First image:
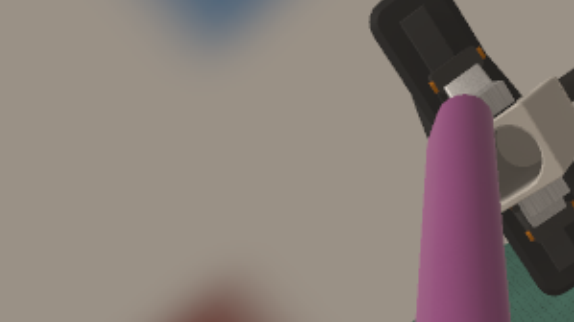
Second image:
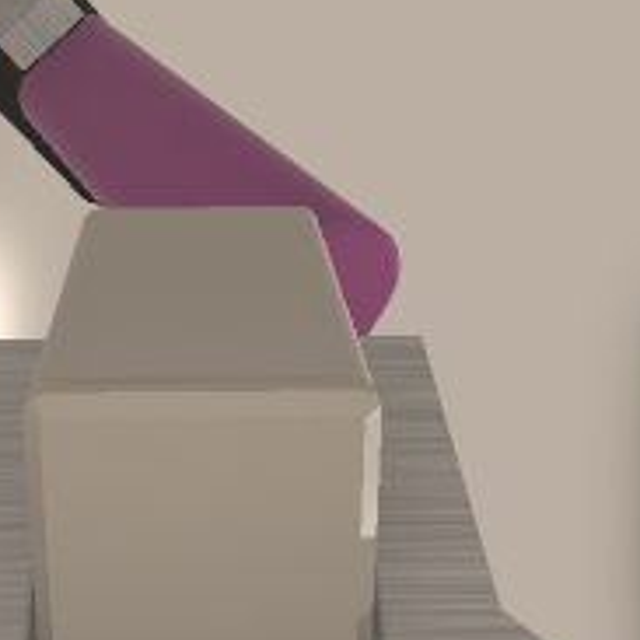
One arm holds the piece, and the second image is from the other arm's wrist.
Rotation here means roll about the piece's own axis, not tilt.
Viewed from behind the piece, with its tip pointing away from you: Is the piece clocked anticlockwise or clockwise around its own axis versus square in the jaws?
clockwise
